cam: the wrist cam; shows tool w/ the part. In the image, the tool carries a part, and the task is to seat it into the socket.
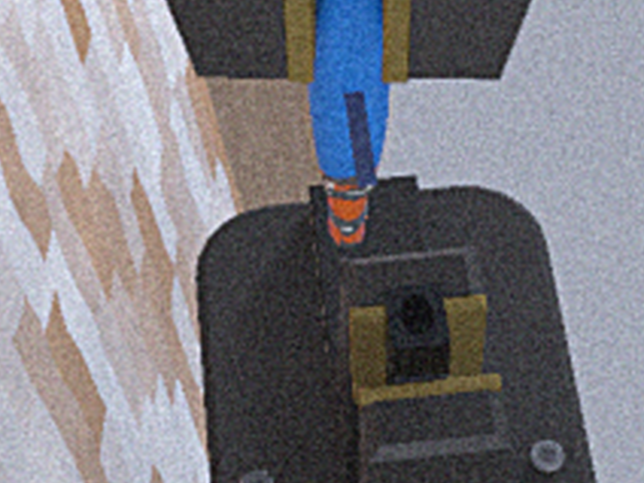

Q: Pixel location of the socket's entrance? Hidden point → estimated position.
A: (417, 315)
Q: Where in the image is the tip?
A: (346, 226)
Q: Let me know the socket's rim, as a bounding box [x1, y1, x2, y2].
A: [400, 294, 434, 335]
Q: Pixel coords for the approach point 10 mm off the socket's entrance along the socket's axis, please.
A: (418, 259)
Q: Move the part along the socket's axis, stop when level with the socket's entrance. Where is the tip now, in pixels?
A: (352, 366)
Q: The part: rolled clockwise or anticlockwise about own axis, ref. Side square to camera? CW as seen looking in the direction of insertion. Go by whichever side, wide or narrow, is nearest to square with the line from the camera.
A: anticlockwise
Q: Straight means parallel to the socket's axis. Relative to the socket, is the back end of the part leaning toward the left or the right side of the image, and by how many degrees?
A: Toward the right side, 2 degrees
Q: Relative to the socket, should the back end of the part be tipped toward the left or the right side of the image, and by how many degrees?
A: Toward the left side, 2 degrees
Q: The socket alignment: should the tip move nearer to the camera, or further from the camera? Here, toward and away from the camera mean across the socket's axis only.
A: further
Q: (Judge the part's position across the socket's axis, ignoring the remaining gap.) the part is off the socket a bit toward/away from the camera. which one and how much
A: toward, 6.0 mm
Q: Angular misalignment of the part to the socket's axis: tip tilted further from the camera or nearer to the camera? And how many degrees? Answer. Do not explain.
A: 1 deg further
